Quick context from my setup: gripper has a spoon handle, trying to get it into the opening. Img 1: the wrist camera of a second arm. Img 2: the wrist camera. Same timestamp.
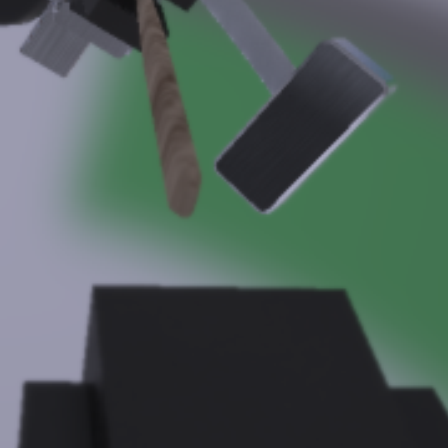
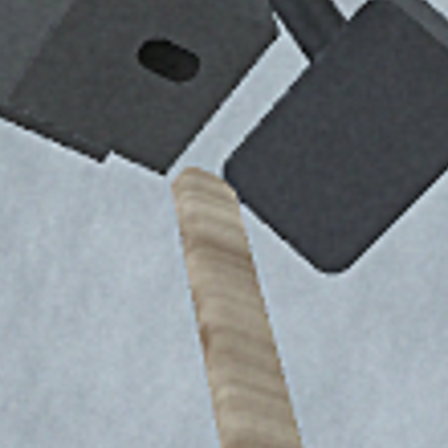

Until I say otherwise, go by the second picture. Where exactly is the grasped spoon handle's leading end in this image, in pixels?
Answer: (200, 178)

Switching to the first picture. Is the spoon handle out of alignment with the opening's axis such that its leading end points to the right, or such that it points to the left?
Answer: left

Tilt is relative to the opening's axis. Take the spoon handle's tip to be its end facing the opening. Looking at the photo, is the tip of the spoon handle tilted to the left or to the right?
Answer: To the left.

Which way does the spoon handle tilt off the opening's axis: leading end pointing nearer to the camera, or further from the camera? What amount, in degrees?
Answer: nearer, 8°

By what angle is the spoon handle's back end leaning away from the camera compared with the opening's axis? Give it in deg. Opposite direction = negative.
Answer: 8

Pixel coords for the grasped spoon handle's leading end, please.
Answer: (187, 204)

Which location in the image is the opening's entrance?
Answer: (228, 349)

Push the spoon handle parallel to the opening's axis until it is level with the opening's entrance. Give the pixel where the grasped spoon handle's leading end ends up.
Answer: (226, 351)

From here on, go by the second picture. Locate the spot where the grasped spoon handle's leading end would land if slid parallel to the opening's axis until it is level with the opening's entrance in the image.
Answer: (167, 60)

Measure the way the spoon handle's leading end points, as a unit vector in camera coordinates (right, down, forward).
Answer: [0.01, -0.57, 0.82]

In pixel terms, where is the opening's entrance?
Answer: (169, 60)

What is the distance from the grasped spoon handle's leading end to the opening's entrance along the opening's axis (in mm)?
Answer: 30.0 mm

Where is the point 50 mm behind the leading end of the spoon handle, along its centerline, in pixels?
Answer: (253, 411)

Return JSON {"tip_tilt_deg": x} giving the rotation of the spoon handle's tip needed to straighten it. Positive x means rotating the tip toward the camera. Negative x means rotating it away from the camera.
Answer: {"tip_tilt_deg": 8}

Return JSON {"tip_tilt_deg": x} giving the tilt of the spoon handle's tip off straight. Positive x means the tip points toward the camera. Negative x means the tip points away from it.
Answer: {"tip_tilt_deg": -8}
